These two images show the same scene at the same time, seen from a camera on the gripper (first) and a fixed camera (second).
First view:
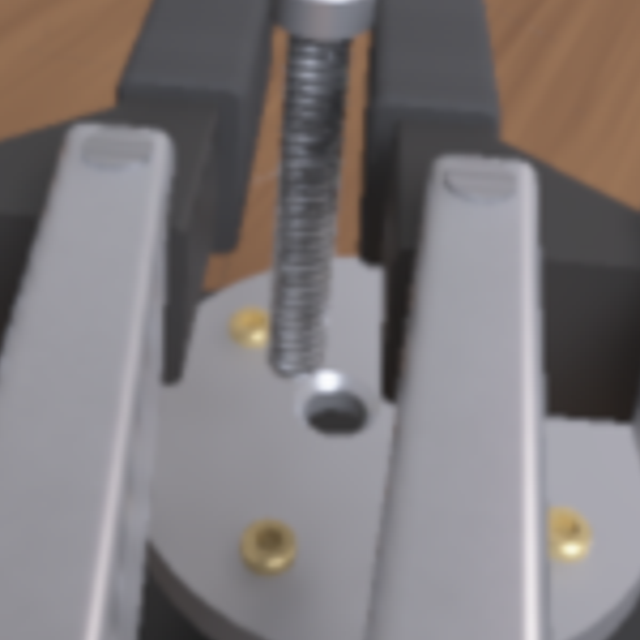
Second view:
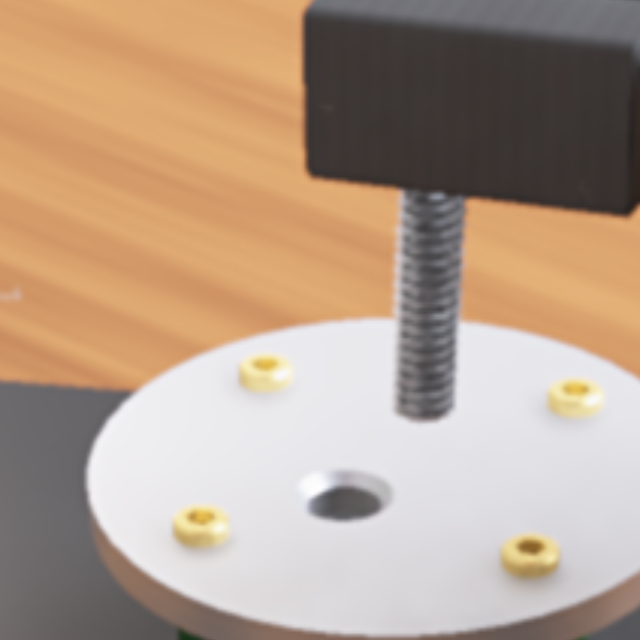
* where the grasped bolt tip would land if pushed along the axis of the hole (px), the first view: (287, 465)
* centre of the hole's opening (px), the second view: (344, 495)
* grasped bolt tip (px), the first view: (295, 361)
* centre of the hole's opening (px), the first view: (336, 404)

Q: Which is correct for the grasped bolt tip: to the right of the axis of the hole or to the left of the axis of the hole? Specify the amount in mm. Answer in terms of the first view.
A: left, 4.7 mm
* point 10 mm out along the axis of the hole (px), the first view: (343, 330)
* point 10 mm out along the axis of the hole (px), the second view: (344, 400)
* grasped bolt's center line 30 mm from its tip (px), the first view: (315, 99)

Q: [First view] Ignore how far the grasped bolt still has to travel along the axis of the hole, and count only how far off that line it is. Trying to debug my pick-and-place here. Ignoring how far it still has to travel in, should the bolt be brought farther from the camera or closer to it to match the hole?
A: Farther
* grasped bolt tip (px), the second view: (423, 408)
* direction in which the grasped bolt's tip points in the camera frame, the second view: [0.03, 0.75, 0.66]
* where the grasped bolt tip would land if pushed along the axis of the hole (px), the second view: (420, 537)

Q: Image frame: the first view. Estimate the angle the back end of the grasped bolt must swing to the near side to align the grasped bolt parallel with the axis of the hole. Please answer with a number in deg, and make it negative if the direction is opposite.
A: -1
